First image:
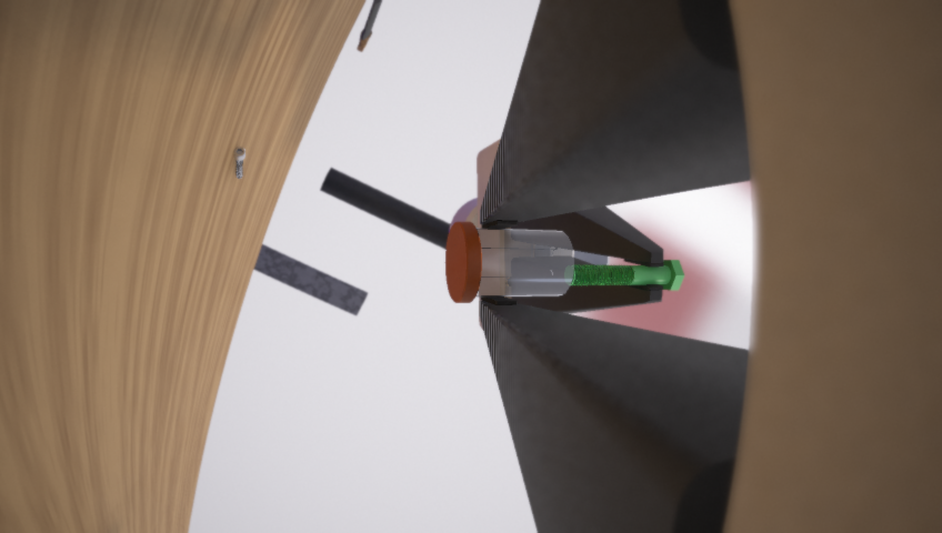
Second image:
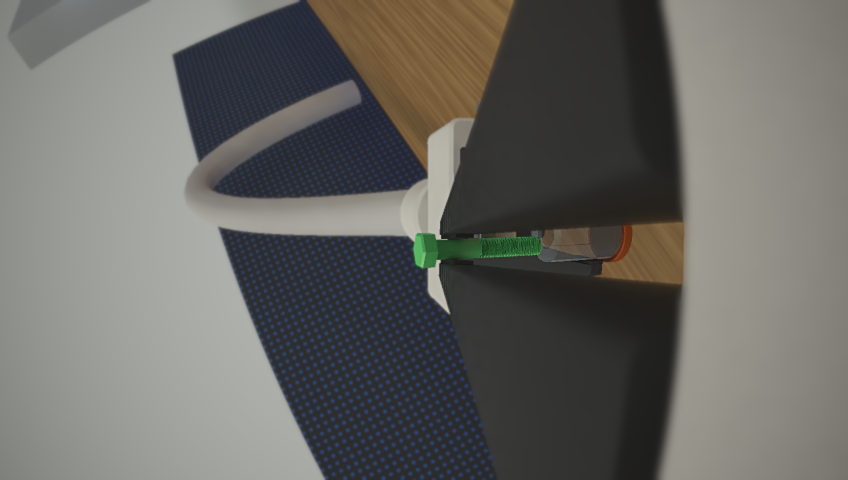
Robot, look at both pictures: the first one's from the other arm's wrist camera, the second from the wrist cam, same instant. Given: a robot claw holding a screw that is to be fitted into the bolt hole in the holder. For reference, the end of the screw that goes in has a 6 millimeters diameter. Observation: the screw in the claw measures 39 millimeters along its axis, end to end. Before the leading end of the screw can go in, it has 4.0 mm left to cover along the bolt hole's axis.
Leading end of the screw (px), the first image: (568, 275)
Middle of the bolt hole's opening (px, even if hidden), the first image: (558, 263)
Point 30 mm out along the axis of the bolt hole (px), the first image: (645, 264)
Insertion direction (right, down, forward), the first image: [-0.95, -0.01, -0.30]
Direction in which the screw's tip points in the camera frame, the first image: [-0.95, -0.01, -0.30]
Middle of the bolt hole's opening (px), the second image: (545, 234)
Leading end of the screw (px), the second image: (537, 245)
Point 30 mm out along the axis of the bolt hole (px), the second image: (459, 237)
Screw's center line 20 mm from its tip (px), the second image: (479, 248)
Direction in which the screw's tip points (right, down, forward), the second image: [0.95, -0.03, 0.30]
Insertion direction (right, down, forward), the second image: [0.95, -0.03, 0.30]
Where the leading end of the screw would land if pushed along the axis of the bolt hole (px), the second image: (547, 245)
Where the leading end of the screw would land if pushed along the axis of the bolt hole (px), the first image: (556, 275)
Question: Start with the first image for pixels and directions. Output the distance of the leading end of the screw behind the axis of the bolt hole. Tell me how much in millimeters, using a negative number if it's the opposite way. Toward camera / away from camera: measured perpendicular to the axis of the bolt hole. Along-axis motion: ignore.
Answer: 1.4
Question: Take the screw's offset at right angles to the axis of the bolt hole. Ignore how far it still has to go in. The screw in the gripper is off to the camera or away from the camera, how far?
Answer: Away from the camera, 1.4 mm.
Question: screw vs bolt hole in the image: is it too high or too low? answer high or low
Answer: low
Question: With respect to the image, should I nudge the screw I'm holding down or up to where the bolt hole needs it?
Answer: up
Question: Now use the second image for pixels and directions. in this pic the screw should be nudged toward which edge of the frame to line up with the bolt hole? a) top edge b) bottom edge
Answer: a
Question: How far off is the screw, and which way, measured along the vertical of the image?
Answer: 3.4 mm toward the bottom
